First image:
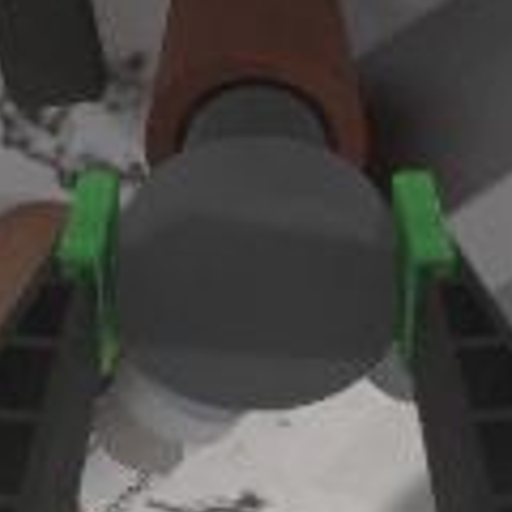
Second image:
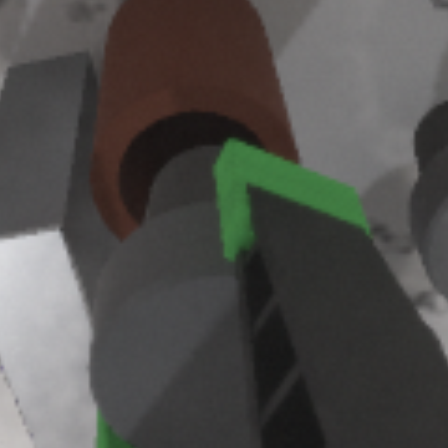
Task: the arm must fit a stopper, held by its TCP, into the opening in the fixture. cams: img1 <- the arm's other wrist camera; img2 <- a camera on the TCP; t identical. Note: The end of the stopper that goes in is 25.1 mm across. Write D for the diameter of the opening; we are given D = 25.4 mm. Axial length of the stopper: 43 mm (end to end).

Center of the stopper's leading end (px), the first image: (256, 144)
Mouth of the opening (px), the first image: (255, 147)
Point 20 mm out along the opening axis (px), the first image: (255, 217)
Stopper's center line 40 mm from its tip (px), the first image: (256, 303)
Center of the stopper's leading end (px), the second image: (213, 200)
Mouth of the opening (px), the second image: (196, 180)
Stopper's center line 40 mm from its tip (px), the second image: (228, 368)
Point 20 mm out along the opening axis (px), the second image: (200, 251)
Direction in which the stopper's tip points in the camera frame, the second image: [0.01, -0.58, 0.81]
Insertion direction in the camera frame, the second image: [0.01, -0.58, 0.81]
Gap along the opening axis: 3.9 mm
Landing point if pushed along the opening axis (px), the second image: (212, 187)
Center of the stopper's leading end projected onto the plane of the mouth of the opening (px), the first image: (256, 131)
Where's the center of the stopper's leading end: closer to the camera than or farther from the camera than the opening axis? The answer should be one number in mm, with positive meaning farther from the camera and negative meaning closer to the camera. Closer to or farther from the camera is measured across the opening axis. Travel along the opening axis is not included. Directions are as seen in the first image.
-2.9
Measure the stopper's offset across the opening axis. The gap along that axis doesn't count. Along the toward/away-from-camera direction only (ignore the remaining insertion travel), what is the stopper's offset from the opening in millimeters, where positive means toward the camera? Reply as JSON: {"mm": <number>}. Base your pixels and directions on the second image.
{"mm": -1.6}
